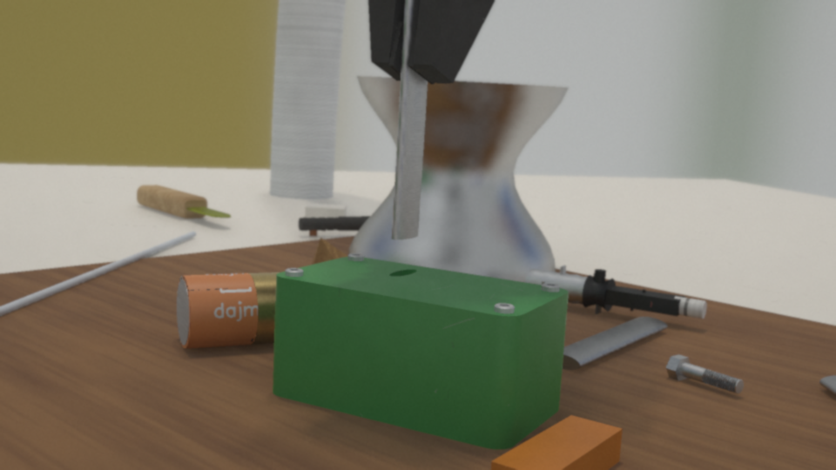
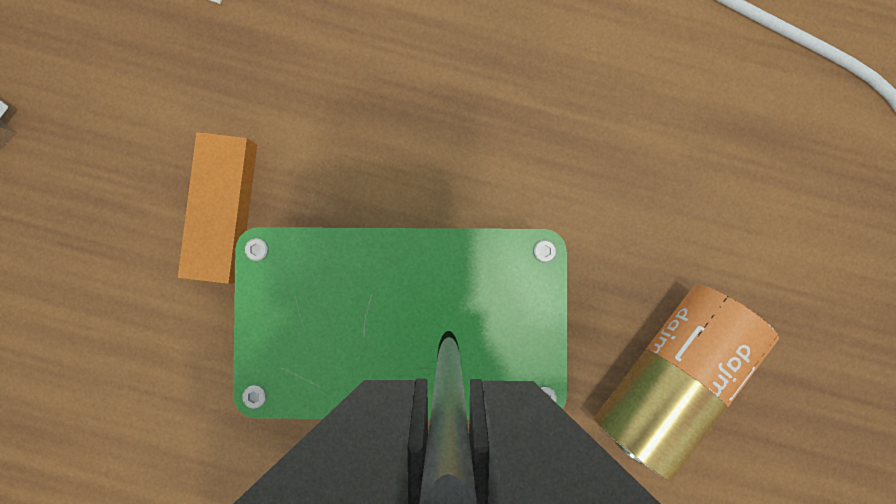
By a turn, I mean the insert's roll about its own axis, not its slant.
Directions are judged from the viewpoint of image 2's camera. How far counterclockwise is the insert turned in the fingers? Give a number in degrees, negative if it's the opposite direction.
0
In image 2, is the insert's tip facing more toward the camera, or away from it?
away
